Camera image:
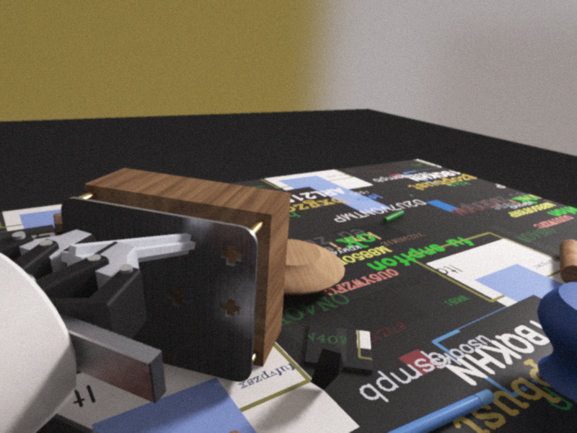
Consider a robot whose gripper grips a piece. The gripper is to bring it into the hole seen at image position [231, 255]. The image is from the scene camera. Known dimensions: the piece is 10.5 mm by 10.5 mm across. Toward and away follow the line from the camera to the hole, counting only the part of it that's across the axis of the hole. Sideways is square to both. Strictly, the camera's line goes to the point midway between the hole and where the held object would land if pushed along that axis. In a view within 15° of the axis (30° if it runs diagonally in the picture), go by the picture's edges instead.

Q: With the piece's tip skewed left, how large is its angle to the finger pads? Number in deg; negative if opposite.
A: -2.1
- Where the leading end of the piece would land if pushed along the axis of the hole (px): [188, 242]
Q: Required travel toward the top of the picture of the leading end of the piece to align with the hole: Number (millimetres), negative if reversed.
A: -20.9
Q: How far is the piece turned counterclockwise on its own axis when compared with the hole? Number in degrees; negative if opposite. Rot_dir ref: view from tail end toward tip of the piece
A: 0.0
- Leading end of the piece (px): [186, 243]
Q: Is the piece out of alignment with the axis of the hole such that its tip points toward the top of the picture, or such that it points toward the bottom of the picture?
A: Down
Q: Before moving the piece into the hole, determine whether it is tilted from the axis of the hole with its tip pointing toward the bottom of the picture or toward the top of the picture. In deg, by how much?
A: 18.2 degrees down
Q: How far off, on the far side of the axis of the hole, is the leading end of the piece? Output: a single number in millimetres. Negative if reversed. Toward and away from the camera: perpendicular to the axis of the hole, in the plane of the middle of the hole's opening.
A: +13.6
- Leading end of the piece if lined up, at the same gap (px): [229, 257]
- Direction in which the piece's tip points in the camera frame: [0.39, -0.03, 0.92]
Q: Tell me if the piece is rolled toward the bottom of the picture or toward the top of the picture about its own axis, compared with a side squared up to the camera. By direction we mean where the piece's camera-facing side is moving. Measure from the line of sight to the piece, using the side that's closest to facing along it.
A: Down
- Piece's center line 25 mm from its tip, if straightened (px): [163, 263]
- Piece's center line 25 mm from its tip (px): [156, 247]
